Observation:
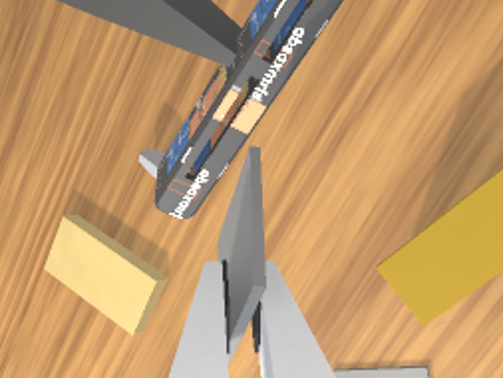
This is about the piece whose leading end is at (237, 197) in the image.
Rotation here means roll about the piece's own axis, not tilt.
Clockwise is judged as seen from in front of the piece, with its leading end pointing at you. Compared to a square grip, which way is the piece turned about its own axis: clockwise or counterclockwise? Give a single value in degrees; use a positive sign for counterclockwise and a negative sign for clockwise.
+12
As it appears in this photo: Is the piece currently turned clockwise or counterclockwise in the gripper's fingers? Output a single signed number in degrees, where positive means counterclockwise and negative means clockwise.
-12
